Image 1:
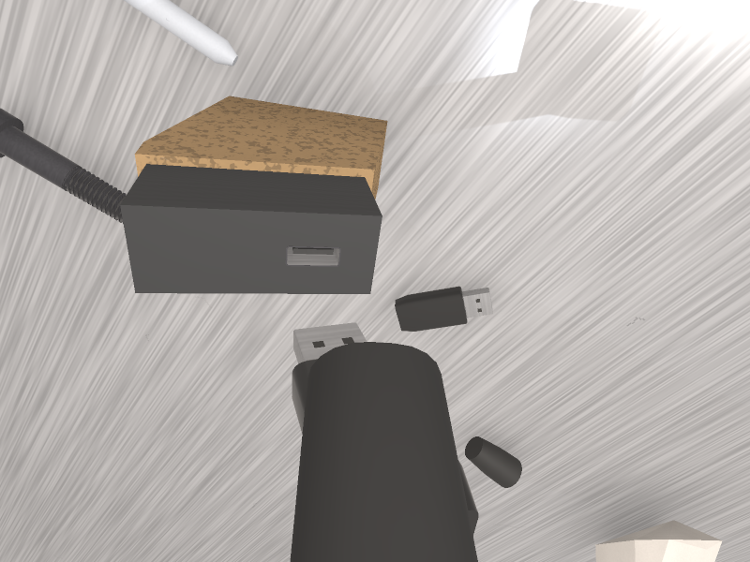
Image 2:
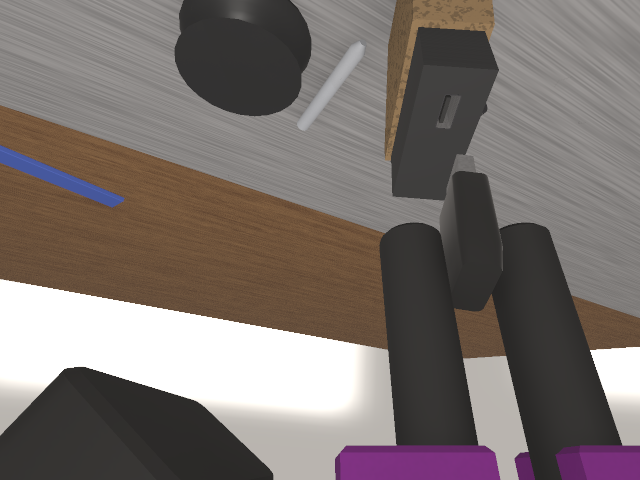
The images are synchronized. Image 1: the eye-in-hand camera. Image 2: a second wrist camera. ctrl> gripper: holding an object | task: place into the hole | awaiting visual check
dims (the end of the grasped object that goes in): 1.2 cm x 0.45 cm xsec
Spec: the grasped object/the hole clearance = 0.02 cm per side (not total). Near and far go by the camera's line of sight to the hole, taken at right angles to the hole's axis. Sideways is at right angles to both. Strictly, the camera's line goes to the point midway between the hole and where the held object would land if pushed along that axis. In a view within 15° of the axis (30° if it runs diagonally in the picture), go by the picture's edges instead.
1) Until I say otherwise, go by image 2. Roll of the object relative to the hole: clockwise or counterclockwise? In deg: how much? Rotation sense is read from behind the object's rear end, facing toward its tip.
1.1° counterclockwise
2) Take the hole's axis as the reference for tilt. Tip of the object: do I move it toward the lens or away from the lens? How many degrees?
Toward the lens, 10.0°
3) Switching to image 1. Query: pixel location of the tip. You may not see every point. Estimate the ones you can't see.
[325, 335]
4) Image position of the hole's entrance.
[313, 256]
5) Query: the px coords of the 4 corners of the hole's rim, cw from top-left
[287, 247], [340, 248], [338, 265], [286, 264]
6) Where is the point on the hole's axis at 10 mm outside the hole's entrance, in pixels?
[316, 279]
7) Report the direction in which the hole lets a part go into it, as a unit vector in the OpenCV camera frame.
[-0.18, -0.55, 0.82]
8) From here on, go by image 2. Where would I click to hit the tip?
[459, 173]
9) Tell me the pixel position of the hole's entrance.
[447, 112]
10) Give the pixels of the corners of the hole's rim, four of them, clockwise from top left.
[445, 94], [461, 95], [450, 128], [435, 127]
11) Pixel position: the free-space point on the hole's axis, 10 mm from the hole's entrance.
[451, 131]
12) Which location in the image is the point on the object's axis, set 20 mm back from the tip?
[464, 218]
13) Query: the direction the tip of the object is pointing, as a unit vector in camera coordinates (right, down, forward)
[0.18, -0.67, 0.72]
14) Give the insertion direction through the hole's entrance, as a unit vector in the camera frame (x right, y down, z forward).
[0.09, -0.78, 0.62]
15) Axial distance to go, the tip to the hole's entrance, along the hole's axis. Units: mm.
29 mm
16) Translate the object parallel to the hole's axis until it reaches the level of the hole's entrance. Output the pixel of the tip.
[447, 112]
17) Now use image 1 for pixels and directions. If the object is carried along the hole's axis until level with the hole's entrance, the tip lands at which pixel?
[313, 256]
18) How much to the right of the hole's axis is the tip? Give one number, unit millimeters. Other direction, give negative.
0
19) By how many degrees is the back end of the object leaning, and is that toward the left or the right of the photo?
9.3°, toward the right.
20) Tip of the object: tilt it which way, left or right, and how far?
9.3° to the right
